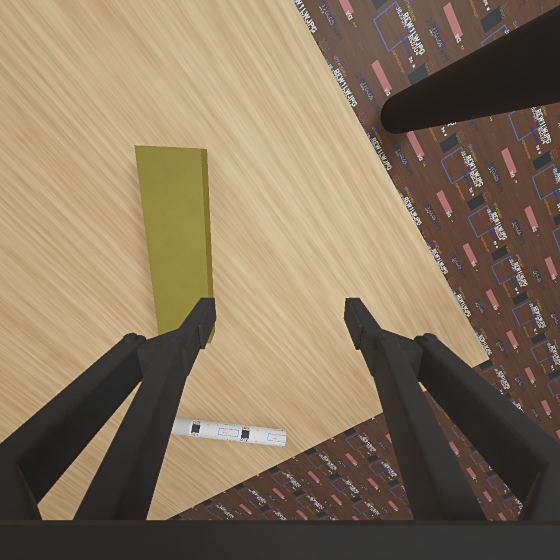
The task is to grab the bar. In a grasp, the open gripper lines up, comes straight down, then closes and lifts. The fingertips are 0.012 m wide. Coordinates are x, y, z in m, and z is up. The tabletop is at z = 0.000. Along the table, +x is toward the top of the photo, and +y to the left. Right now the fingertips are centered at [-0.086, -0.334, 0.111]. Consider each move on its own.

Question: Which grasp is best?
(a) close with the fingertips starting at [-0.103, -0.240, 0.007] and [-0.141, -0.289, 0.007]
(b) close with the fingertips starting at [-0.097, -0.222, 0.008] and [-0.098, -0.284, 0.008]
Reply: (b)
